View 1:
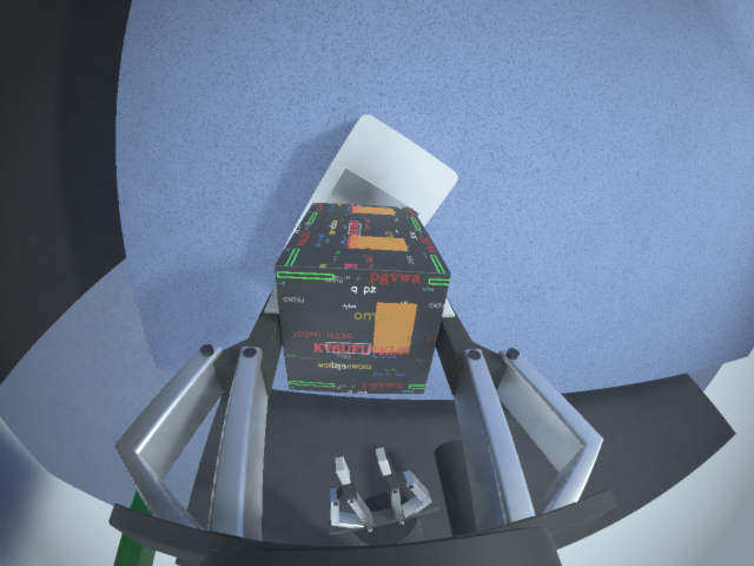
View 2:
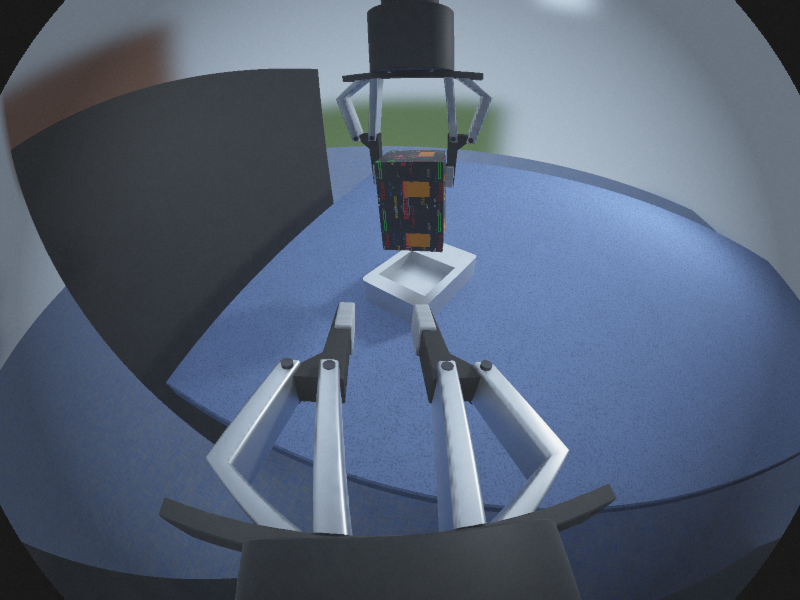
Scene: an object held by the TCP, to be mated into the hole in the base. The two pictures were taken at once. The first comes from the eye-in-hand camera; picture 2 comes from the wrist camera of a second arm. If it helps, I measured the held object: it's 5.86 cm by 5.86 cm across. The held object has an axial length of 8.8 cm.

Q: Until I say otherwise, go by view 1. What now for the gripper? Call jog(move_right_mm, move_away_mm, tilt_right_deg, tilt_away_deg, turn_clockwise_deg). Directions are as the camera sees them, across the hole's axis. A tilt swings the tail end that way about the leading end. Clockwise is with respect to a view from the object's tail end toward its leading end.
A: jog(1.7, -0.5, 2, 1, 28)
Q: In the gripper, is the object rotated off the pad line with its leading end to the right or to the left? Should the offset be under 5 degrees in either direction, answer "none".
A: none
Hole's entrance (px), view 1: [360, 226]
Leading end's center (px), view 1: [360, 250]
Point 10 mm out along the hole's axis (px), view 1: [360, 231]
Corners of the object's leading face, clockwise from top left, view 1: [312, 202], [412, 207], [401, 294], [313, 290]
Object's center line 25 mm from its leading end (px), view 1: [359, 268]
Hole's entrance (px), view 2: [417, 270]
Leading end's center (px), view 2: [416, 237]
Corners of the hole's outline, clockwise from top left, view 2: [378, 274], [411, 250], [455, 267], [424, 296]
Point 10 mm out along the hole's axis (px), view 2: [417, 263]
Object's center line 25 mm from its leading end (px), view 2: [415, 215]
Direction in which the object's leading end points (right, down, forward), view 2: [0.06, 0.76, 0.65]
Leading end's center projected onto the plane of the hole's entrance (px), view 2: [416, 271]
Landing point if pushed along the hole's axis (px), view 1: [358, 227]
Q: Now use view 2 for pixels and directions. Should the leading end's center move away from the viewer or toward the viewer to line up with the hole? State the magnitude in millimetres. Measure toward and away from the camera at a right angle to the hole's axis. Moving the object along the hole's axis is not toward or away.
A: Away, 1 mm
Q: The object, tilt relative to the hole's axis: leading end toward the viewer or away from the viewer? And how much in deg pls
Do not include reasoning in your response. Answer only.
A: Toward, 1 degree
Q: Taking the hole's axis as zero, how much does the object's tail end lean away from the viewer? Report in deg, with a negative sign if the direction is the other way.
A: 1
